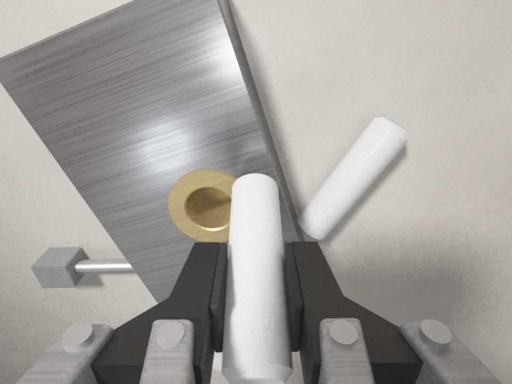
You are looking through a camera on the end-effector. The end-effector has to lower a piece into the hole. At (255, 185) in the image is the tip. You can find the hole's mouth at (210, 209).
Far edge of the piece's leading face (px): (251, 196)
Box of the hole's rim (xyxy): [185, 188, 234, 229]
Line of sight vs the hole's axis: 35°
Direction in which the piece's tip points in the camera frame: [-0.01, -0.73, 0.68]
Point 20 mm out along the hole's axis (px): (199, 246)
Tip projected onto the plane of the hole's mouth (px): (255, 180)
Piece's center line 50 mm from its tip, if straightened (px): (245, 318)

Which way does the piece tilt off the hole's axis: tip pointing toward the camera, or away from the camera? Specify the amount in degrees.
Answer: Toward, 16°

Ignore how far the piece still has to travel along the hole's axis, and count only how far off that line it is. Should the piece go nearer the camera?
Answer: No

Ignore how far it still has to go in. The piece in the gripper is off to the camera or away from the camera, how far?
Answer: To the camera, 15 mm.

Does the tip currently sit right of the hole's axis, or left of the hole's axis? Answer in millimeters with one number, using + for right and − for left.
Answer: 13

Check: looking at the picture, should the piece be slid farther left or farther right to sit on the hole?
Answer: Farther left

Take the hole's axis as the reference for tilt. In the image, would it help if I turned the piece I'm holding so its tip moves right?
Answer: Yes
